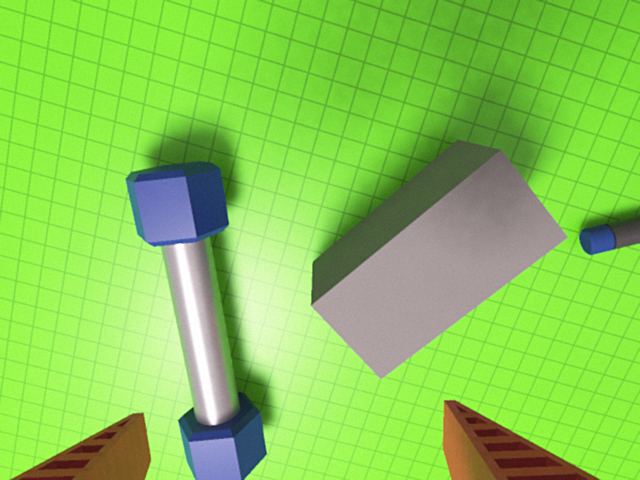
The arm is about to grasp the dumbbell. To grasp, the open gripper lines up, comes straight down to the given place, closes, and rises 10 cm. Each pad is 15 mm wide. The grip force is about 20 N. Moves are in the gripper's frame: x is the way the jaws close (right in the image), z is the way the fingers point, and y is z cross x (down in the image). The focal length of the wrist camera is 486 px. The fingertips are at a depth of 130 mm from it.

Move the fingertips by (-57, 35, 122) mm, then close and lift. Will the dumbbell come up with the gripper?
Yes
